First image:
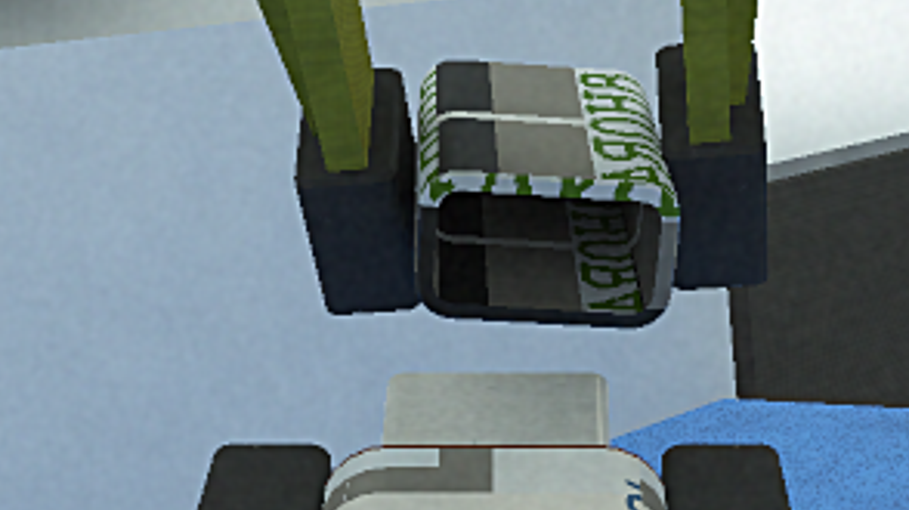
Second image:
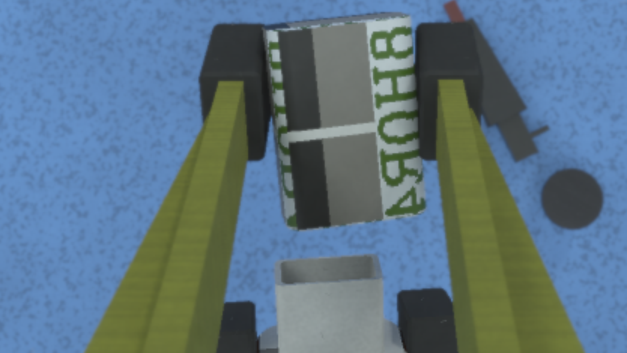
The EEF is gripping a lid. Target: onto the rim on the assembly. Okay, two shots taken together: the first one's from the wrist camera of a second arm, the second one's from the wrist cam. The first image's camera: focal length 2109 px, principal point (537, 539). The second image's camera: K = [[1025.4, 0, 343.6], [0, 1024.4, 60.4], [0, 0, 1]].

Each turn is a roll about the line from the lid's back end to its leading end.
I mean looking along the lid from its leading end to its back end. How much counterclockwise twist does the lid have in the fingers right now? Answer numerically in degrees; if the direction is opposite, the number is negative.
-10
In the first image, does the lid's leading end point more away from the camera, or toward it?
Toward
